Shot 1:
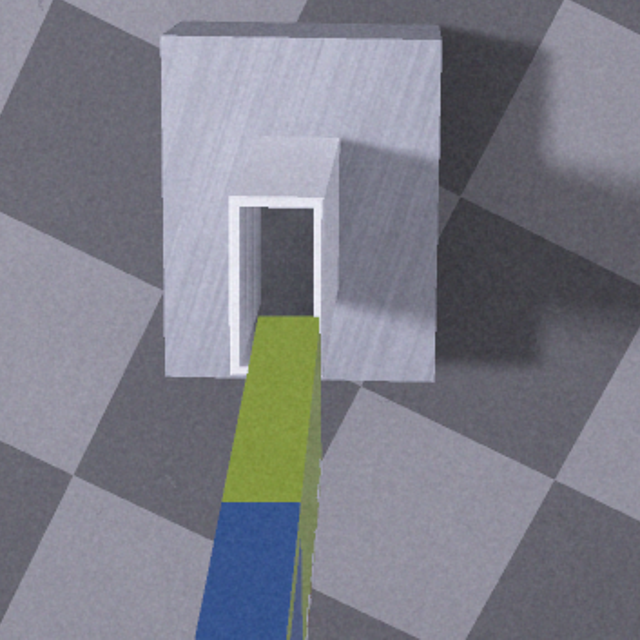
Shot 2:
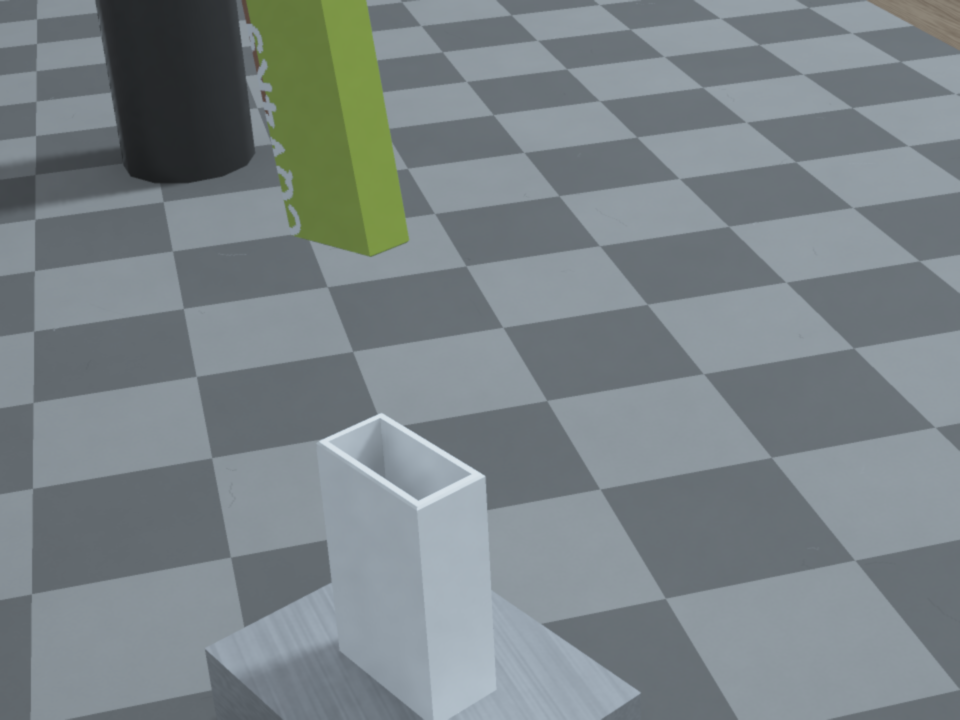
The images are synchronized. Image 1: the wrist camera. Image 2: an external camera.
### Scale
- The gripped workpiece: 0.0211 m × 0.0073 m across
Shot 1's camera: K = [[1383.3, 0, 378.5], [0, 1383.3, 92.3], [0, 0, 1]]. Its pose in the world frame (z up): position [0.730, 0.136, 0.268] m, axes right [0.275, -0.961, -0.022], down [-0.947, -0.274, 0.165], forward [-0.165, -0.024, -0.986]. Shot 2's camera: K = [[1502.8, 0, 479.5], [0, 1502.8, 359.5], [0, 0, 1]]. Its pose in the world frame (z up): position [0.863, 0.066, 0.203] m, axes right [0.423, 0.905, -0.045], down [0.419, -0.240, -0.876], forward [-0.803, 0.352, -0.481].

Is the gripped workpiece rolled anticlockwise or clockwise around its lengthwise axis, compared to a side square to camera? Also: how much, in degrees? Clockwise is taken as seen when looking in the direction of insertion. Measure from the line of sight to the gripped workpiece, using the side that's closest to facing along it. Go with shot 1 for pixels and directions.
Anticlockwise, 8°
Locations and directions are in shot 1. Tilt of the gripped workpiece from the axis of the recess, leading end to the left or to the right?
Left
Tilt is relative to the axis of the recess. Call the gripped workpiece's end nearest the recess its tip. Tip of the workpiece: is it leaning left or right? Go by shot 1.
Left.
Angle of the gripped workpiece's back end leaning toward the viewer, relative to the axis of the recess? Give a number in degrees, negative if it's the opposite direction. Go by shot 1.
-8
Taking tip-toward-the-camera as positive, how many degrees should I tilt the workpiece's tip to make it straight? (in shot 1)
-8 degrees
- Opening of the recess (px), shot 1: (276, 288)
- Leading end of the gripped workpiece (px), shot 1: (290, 394)
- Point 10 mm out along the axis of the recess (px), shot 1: (269, 309)
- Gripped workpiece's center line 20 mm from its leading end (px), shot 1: (277, 491)
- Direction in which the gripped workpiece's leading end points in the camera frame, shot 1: [0.01, -0.31, 0.95]
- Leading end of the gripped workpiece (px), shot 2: (349, 239)
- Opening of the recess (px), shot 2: (398, 457)
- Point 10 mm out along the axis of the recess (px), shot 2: (394, 405)
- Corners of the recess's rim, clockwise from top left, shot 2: (327, 441), (380, 417), (472, 474), (418, 501)
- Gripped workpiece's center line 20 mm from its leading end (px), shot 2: (323, 110)
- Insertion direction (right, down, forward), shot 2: [0.05, 0.88, 0.48]
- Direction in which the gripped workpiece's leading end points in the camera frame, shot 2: [0.15, 0.91, 0.38]
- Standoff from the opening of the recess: 42 mm
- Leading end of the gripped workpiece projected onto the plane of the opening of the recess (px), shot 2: (371, 470)
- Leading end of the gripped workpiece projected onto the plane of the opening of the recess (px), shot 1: (314, 288)
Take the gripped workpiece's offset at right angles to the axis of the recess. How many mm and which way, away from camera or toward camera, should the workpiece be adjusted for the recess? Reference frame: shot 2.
3 mm away from the camera.
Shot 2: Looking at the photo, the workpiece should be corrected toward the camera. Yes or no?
No
